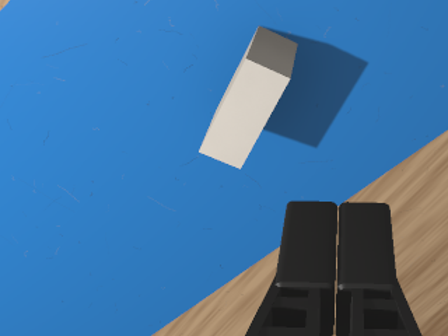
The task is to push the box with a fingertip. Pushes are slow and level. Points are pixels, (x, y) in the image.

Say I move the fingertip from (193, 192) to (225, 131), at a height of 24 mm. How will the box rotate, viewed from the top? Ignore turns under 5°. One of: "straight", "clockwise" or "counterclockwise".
straight
